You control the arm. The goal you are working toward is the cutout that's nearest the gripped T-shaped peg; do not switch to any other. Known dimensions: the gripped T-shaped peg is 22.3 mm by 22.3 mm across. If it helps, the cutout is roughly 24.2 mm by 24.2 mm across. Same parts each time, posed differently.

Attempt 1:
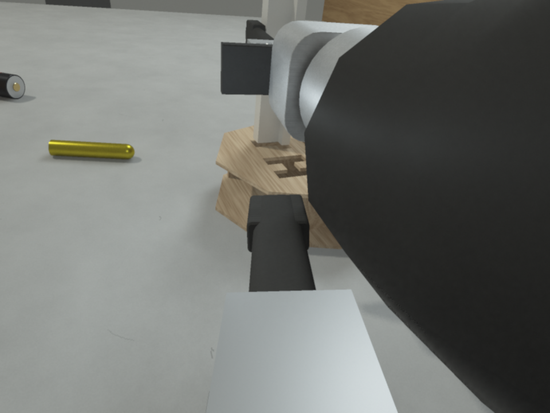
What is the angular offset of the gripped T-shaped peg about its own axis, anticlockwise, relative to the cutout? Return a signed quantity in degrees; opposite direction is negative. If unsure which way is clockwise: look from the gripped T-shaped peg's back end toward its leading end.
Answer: 0
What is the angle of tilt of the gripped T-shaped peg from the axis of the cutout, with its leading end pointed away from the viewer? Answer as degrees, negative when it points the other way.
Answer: 0
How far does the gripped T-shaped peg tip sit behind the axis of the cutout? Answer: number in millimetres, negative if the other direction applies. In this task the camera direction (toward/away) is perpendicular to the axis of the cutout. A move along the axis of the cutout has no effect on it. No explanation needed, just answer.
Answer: -0.5

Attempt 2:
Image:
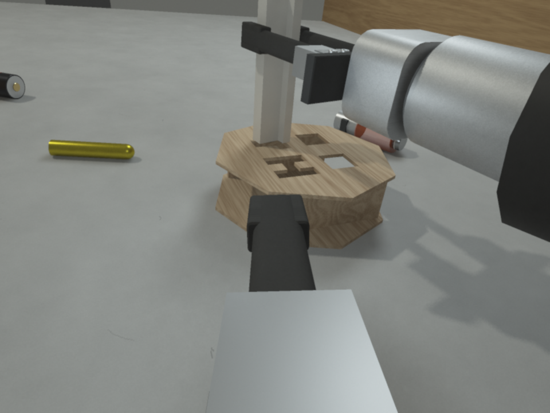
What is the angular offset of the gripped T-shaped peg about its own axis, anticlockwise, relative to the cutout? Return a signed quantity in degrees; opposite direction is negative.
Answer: 13
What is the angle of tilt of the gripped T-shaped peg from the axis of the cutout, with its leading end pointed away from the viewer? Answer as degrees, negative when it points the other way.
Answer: 0
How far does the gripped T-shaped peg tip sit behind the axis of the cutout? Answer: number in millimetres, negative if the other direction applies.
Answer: 2.2

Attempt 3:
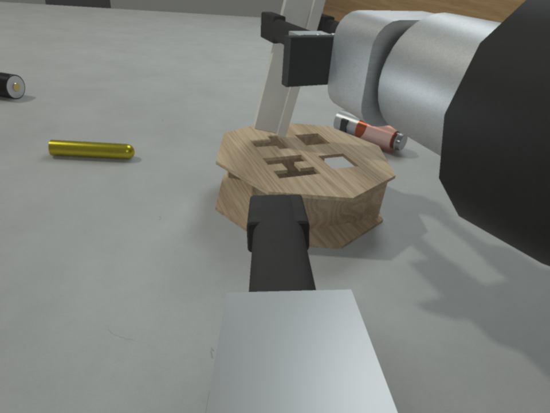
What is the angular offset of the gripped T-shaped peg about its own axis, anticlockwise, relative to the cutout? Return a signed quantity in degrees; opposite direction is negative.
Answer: -14
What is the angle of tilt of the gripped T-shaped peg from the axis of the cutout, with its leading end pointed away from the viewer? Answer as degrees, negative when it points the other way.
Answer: -4
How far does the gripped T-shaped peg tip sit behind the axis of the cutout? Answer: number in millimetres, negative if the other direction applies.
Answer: 2.7

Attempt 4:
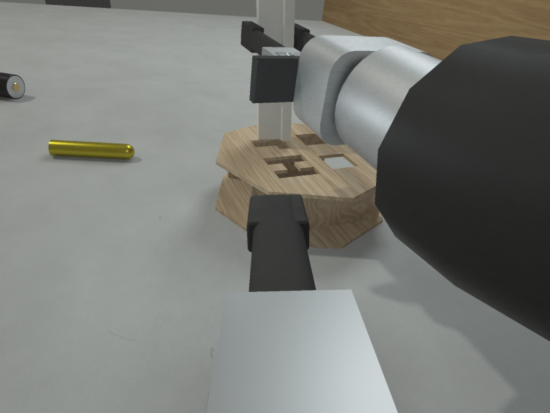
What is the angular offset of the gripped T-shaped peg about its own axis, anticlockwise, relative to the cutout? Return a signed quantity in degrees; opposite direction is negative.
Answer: -12
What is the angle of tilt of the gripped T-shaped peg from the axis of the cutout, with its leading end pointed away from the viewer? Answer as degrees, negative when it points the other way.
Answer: -9
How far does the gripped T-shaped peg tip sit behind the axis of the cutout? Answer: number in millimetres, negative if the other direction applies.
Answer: 1.8

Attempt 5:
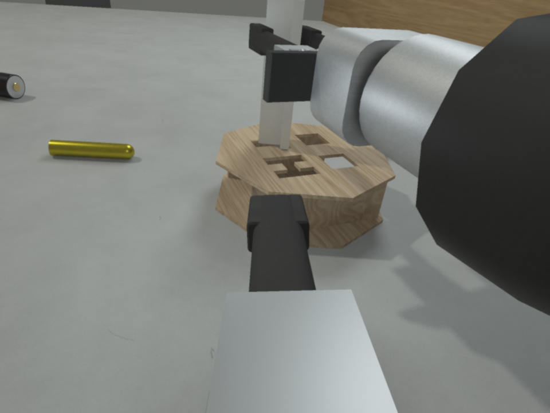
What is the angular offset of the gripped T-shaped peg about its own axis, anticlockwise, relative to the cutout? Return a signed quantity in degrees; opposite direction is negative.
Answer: -25
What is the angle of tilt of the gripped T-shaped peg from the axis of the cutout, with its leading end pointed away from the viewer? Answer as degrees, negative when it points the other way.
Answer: 0
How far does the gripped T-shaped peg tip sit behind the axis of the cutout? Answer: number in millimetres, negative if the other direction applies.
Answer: -0.5

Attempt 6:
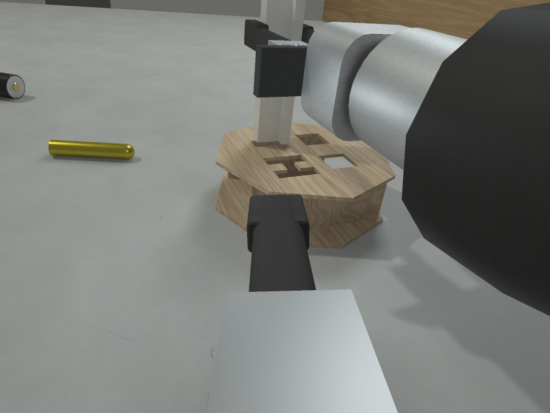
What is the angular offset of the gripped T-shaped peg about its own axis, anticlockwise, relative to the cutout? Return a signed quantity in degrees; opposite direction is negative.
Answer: 0
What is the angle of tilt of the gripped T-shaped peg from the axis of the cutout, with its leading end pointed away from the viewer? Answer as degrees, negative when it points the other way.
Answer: 0
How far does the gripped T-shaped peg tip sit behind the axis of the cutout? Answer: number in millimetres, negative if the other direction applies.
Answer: 0.0

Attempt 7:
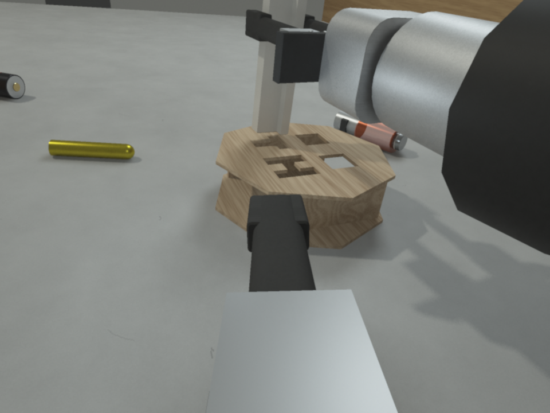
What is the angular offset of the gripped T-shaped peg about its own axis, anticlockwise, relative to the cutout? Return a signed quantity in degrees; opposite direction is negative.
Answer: 4
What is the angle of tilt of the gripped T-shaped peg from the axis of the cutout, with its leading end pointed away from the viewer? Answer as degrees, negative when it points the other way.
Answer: -1
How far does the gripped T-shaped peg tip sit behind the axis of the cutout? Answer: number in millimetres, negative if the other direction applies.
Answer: 5.5

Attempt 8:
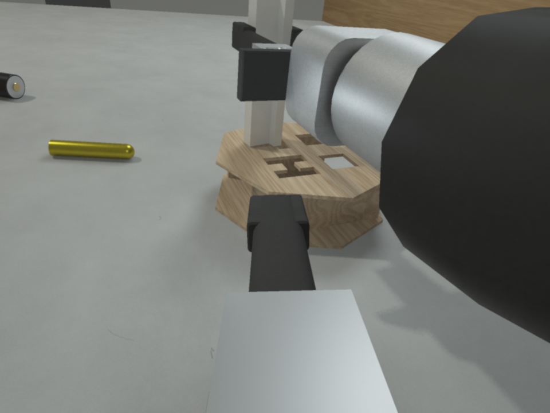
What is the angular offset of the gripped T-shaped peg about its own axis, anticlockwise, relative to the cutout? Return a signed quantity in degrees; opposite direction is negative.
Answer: 10
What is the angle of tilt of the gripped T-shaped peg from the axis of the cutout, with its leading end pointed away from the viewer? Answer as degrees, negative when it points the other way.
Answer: 0
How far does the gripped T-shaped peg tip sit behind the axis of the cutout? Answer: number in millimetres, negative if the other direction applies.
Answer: -2.8
